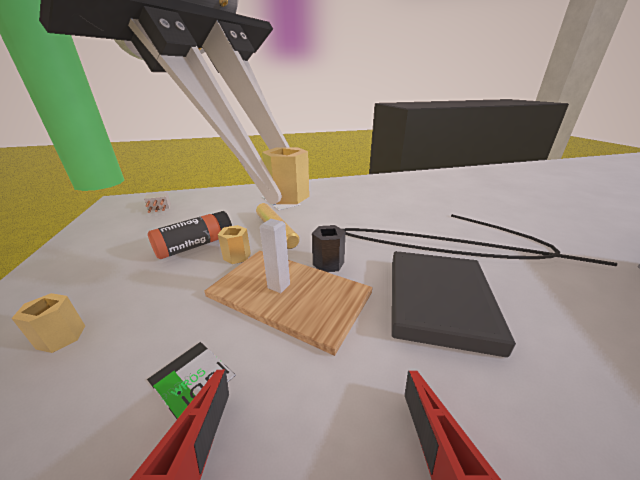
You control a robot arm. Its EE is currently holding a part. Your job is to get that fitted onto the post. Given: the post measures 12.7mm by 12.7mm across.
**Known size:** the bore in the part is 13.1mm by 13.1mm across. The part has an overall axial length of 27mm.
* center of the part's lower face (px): (288, 197)
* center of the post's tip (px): (272, 222)
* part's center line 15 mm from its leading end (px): (286, 173)
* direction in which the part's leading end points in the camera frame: [0.01, 0.86, 0.50]
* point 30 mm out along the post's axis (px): (267, 178)
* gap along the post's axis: 20 mm
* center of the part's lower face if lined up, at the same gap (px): (269, 193)
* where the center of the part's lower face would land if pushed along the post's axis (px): (290, 227)
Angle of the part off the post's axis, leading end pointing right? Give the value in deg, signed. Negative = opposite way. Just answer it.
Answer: 0
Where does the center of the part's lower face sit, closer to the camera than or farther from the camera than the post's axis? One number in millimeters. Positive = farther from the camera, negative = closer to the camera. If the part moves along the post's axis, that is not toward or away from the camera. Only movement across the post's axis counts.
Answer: -9
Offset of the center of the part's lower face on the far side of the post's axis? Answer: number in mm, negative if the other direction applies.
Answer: -9
